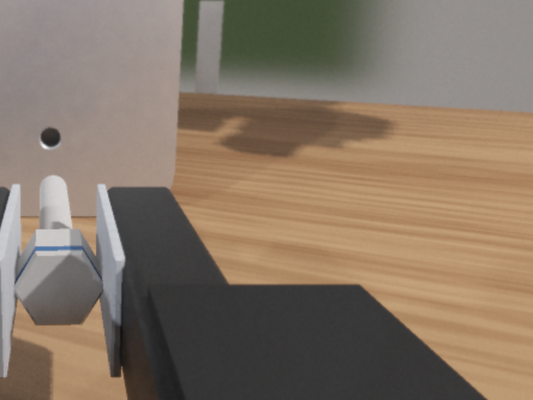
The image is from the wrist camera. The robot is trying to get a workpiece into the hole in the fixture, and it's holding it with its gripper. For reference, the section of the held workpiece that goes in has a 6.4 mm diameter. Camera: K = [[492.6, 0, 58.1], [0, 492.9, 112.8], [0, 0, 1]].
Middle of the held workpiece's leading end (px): (53, 188)
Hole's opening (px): (50, 138)
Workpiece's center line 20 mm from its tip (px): (55, 221)
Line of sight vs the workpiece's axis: 19 deg
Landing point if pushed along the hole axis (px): (54, 140)
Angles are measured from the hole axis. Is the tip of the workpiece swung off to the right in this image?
No.
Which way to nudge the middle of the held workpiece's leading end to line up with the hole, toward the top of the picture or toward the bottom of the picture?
Up
